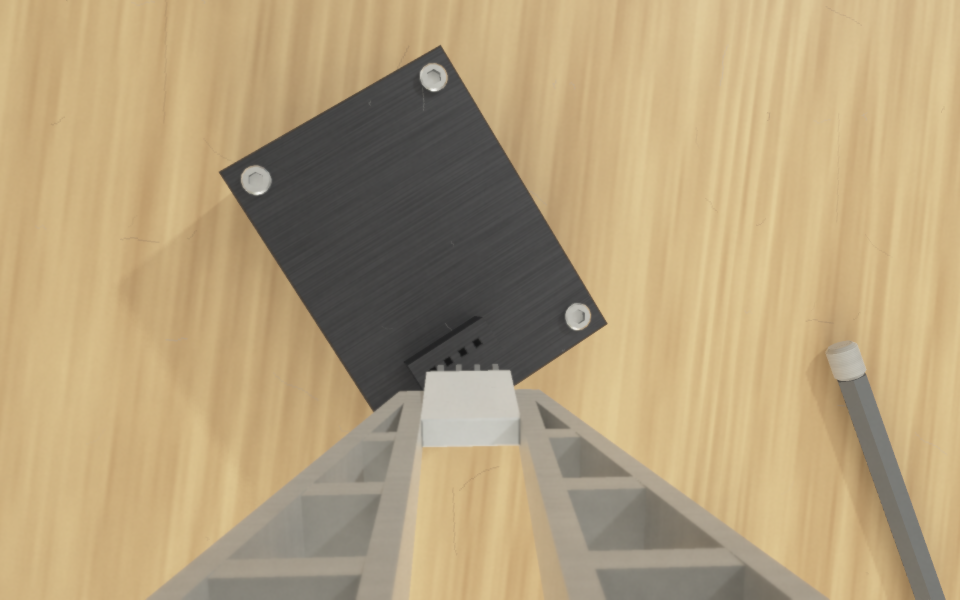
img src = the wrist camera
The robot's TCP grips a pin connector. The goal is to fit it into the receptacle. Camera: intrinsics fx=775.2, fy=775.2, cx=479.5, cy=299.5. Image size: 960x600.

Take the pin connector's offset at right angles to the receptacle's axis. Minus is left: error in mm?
1.1 mm
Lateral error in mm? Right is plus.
1.1 mm
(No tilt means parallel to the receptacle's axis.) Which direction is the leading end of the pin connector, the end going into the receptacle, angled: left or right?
right
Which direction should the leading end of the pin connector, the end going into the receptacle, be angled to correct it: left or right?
left
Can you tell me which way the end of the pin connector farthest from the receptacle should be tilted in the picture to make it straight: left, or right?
Right
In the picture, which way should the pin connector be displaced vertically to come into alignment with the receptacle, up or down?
Up
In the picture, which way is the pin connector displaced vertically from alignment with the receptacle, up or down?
Down
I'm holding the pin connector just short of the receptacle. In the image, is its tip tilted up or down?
Up
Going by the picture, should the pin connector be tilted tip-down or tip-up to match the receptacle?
tip-down
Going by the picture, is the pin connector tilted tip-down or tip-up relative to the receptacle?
tip-up
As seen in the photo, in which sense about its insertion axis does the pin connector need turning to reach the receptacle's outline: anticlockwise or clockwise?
anticlockwise
